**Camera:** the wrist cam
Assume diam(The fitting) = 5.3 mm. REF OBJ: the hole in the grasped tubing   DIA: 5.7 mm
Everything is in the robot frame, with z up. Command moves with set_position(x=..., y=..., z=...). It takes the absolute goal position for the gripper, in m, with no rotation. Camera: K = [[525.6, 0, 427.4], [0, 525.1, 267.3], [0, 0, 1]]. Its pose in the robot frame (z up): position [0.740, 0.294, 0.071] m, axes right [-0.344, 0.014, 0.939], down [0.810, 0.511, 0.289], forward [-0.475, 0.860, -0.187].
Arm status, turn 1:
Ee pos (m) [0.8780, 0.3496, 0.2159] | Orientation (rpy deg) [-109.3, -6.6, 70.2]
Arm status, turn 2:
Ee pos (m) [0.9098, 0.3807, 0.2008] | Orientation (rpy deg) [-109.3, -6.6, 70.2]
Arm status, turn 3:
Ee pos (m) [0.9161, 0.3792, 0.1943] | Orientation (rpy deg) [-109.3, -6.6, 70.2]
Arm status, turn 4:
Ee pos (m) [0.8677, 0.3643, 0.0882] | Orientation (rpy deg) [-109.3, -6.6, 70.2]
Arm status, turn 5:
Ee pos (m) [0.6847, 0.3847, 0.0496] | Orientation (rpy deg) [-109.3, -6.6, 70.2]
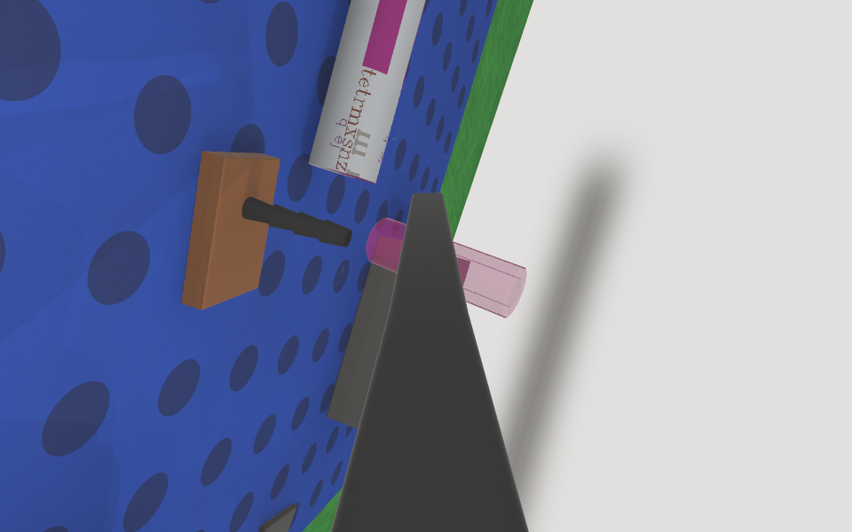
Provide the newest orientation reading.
[-109.3, -6.6, 70.2]
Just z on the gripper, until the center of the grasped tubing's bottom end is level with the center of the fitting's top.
set_position(x=0.6847, y=0.3847, z=0.0412)
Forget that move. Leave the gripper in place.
set_position(x=0.6847, y=0.3847, z=0.0496)
